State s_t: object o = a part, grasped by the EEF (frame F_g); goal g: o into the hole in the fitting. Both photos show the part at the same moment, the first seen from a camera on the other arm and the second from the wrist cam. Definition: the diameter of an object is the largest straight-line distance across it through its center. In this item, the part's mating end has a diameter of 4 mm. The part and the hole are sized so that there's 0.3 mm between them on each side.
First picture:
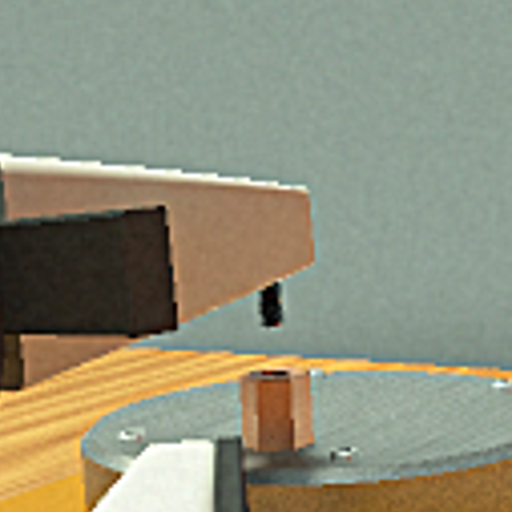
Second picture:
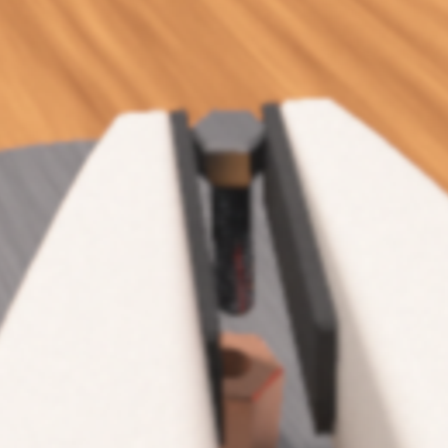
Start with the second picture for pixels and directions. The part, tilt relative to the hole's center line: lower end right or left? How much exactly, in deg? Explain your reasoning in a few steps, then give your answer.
Lower end at (234, 304)
10 mm back along its center line: (231, 218)
If it were straight, that would be at (240, 217)
The difference has a component of 8.2 px left
At about 11.22 px/mm, that's 8.2 / 11.22 = 0.7 mm
Its tail end leans asin(0.7 / 10) = 4° that way, so its lower end points right
=> right, 4 deg
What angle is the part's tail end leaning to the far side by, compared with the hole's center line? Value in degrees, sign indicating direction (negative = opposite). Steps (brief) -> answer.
Lower end at (234, 304)
10 mm back along its center line: (231, 218)
If it were straight, that would be at (240, 217)
The difference has a component of 1.1 px to the near side
At about 6.57 px/mm, that's 1.1 / 6.57 = 0.2 mm
Its tail end leans asin(0.2 / 10) = 1° that way, so its lower end points to the far side
=> -1
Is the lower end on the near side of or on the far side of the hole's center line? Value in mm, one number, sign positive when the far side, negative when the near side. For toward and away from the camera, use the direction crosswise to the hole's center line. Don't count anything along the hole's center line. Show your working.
The second picture: lower end at (234, 304), hole at (228, 362)
The first picture: lower end at (272, 326), hole at (274, 372)
Let g be the gap along the axis, d the offset away from the second picture's camera, and s the offset to the right in the second picture
s ≈ 0.2 mm
In the second picture it looks 5.4 mm out along the axis: 0.74 g + 0.67 d = 5.4
In the first picture it looks 0.1 mm across the axis (right is positive): 0.89 d + 0.46 s = 0.1
Solving: g = 7.3 mm, d = 0.0 mm
=> 0.0
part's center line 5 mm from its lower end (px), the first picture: (269, 293)
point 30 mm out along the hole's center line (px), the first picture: (264, 176)
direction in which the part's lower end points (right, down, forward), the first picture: [0.09, 0.98, 0.18]
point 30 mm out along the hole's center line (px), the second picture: (245, 93)
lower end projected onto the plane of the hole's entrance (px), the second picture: (230, 362)
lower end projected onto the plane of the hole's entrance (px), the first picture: (275, 372)
